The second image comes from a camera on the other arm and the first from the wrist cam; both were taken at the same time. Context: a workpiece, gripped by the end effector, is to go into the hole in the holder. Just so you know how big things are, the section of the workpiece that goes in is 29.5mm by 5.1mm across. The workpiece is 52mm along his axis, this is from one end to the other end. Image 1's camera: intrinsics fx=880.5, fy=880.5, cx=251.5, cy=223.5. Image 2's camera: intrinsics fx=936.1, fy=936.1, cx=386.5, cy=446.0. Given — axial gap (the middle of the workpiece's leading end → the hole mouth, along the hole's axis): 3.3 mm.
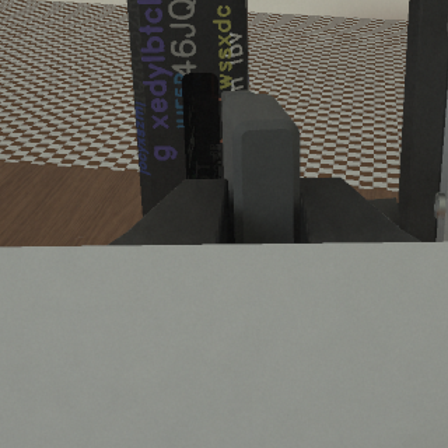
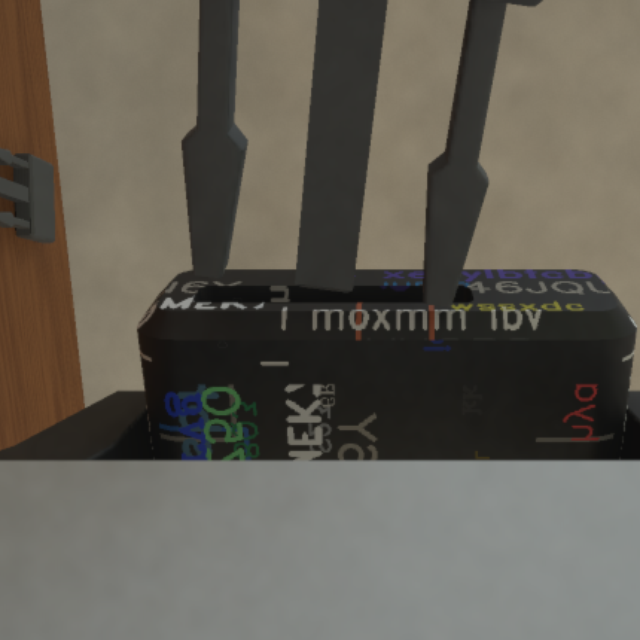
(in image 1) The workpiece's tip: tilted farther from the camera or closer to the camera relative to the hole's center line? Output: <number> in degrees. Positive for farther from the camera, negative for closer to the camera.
8
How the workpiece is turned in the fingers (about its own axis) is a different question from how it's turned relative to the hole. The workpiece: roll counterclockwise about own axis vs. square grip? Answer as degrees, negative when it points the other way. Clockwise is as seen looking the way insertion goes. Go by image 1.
0
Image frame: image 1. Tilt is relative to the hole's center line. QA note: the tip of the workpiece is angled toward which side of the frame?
Left
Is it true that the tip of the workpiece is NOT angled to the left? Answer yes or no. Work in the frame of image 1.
no
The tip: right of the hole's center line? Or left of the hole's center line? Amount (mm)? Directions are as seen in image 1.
right, 6.4 mm
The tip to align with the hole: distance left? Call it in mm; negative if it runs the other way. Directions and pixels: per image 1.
6.4
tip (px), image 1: x=237, y=165
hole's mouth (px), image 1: x=203, y=156
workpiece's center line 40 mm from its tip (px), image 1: x=259, y=229
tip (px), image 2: x=324, y=282
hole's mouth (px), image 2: x=334, y=294
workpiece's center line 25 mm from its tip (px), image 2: x=351, y=22
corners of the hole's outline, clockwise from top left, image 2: x=201, y=285, x=470, y=285, x=474, y=303, x=190, y=303
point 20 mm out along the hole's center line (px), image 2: x=329, y=104
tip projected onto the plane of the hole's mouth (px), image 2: x=325, y=312
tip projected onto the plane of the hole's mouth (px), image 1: x=238, y=159
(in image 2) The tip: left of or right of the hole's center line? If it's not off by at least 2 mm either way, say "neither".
neither
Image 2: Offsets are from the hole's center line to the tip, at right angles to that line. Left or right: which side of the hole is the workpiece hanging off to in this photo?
left
